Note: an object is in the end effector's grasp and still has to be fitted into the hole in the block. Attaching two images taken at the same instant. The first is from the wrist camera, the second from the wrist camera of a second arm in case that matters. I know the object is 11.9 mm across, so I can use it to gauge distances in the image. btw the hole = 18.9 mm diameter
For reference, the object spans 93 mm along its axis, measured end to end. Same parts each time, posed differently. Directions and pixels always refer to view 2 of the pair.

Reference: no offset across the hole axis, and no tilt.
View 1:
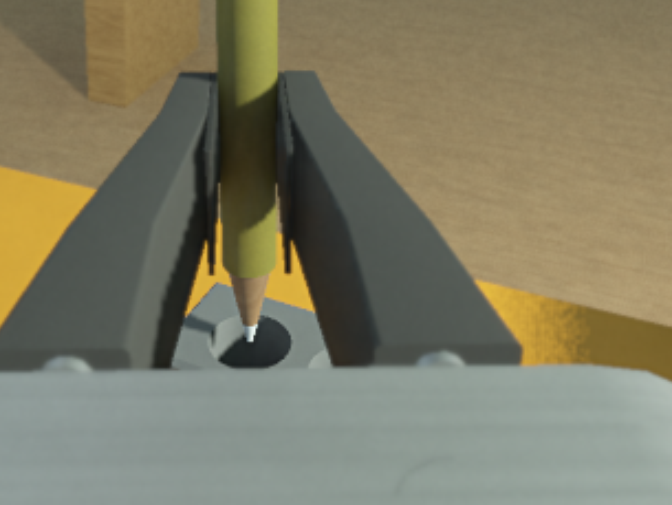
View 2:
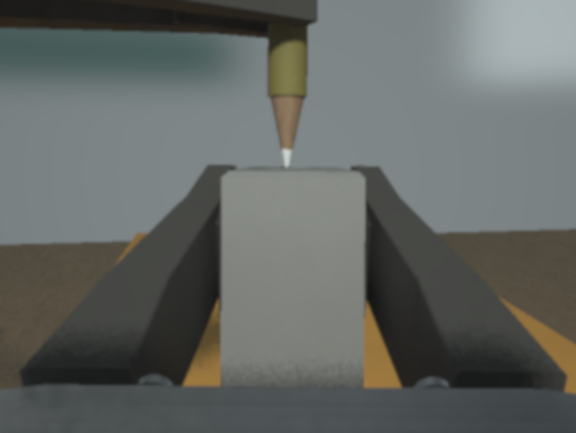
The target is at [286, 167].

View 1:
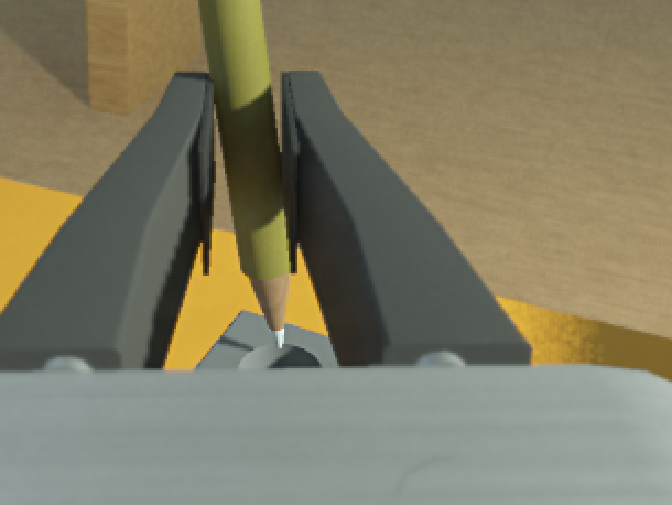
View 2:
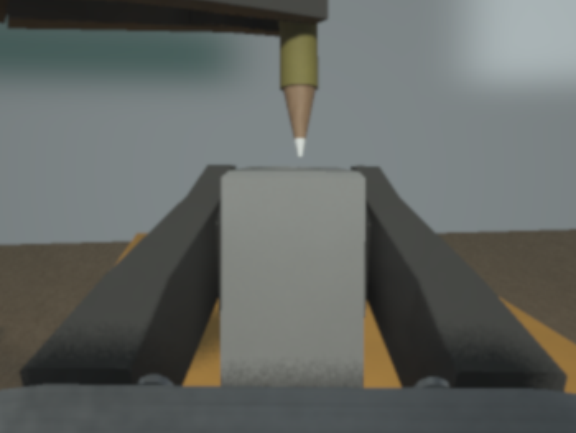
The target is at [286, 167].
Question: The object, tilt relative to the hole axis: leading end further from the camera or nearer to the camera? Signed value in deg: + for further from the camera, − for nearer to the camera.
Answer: -8
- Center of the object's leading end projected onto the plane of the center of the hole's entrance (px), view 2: [300, 167]

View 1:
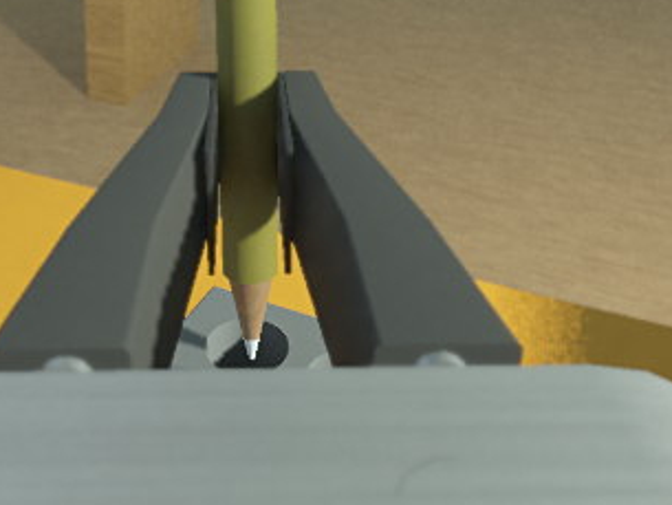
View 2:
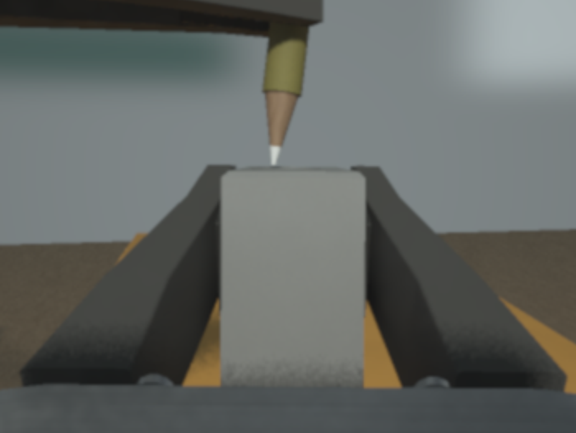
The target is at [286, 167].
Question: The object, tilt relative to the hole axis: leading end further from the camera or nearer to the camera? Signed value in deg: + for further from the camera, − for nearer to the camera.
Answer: -4
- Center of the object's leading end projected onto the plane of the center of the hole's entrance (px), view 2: [273, 167]

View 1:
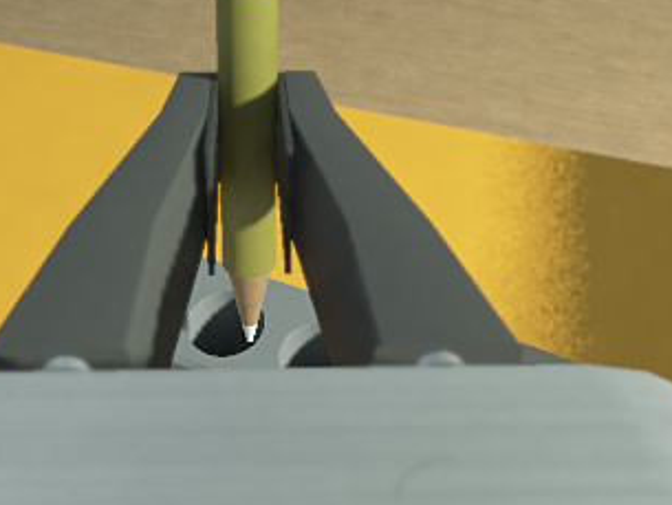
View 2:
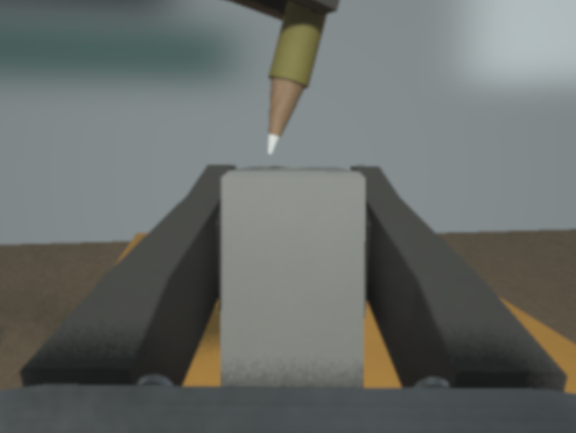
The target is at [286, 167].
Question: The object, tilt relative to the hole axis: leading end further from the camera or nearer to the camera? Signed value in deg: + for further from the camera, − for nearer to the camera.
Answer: -2
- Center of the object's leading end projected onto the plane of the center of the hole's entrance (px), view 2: [269, 167]

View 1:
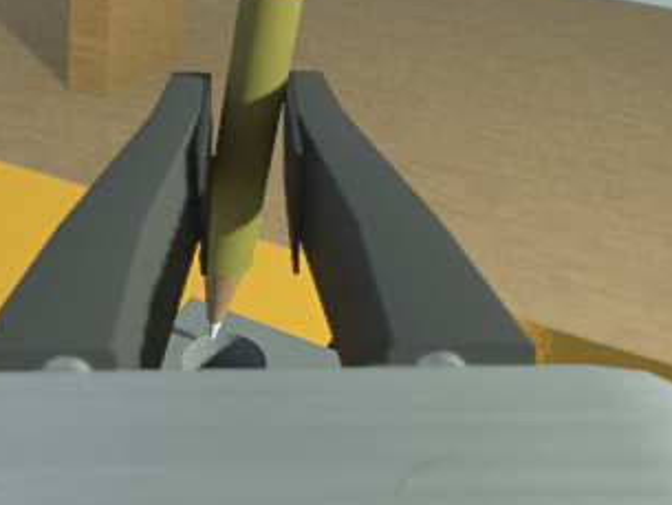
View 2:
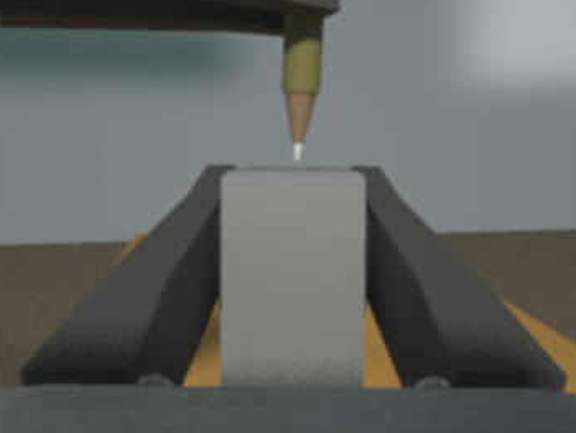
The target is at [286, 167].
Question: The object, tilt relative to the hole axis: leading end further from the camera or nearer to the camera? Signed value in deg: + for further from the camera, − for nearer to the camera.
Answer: 5
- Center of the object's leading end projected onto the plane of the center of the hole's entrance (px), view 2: [297, 167]

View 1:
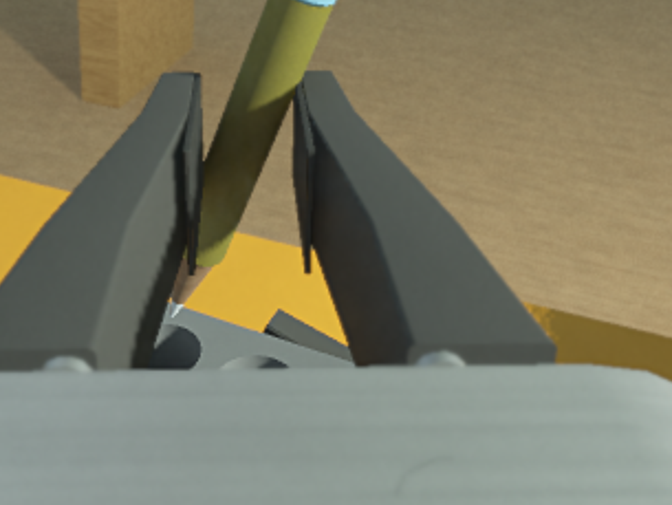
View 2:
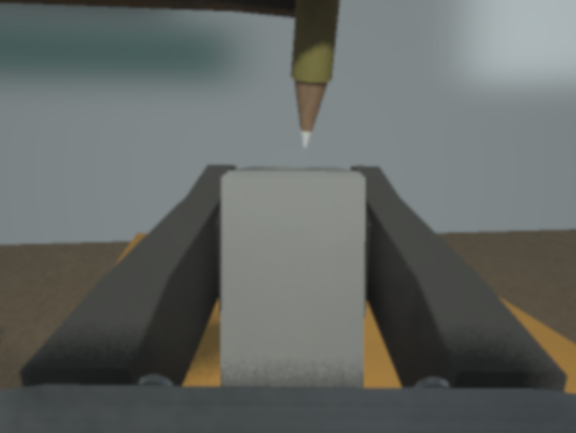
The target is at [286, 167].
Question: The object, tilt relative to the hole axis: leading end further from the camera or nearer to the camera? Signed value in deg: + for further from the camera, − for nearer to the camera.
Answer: 20
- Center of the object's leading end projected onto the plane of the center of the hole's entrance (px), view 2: [304, 167]
